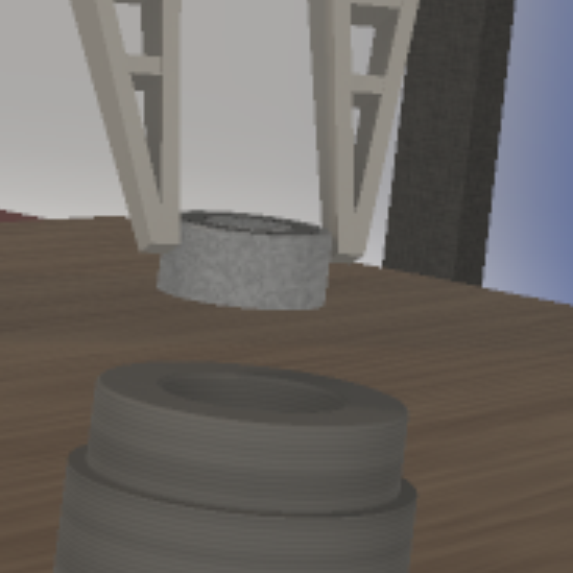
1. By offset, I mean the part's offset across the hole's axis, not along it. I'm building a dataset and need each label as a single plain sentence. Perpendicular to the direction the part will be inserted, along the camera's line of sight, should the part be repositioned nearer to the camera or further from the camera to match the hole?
It should be repositioned nearer to the camera.

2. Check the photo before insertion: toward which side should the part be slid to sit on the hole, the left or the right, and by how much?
The right, 3 mm

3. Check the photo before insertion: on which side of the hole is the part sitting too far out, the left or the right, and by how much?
The left, 3 mm

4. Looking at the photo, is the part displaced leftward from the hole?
Yes
